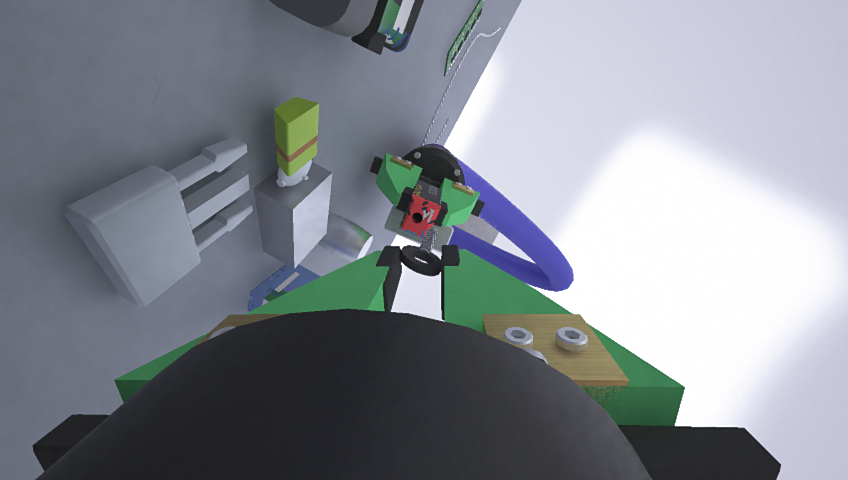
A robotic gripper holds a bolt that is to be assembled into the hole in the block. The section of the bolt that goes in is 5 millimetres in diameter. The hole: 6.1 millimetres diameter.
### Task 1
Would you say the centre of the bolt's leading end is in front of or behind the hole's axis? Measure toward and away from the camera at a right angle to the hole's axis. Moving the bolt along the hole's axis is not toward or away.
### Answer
In front
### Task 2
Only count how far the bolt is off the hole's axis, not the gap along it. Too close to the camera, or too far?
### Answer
Too close.
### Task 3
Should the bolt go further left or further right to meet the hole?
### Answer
left
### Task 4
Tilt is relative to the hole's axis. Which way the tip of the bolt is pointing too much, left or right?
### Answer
It points too much to the right.
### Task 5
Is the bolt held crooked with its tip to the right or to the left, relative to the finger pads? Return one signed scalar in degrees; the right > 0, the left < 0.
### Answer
5
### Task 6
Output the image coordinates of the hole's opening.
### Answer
(417, 218)
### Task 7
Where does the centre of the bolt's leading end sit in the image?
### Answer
(432, 232)
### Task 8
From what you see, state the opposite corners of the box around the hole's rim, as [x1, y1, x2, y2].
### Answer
[411, 212, 422, 223]
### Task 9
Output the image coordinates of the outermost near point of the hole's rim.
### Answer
(418, 212)
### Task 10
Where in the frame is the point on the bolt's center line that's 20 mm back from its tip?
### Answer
(426, 247)
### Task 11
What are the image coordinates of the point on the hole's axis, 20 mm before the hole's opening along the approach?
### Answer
(414, 229)
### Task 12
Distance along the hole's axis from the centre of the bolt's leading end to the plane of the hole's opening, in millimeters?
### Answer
28.0 mm
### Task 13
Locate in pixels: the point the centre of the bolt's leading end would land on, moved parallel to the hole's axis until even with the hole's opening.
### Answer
(433, 216)
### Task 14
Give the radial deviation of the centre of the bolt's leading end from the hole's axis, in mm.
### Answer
8.8
